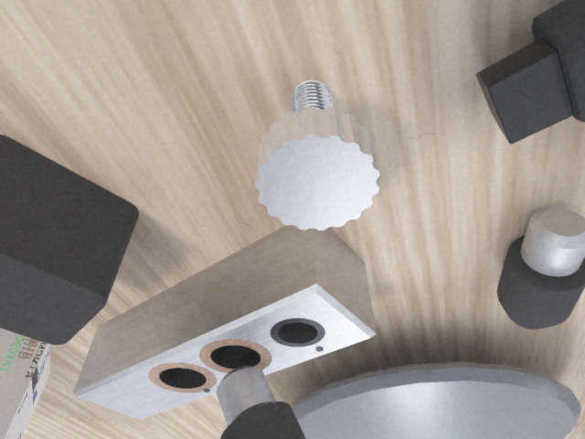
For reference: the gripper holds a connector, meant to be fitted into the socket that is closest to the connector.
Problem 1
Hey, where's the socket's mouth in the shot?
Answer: (235, 357)
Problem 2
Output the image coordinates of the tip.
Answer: (237, 377)
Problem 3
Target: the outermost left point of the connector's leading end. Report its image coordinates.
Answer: (221, 382)
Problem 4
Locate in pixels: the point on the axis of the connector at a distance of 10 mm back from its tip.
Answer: (251, 410)
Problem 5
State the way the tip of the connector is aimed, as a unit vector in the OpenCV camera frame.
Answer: [-0.42, -0.59, 0.68]
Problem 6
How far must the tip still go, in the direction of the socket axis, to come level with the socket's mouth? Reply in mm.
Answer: 3.0 mm
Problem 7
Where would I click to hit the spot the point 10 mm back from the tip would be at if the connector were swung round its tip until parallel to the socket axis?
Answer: (234, 415)
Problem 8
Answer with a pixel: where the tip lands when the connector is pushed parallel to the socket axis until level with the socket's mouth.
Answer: (238, 366)
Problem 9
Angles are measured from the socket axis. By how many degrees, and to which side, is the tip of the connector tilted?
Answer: 24° to the left
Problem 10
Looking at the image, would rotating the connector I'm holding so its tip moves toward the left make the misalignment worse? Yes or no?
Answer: Yes
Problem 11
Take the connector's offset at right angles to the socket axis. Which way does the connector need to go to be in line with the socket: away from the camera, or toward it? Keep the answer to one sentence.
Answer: It needs to go toward the camera.
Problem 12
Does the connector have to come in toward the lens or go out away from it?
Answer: in
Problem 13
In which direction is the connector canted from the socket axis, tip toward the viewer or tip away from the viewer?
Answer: Away
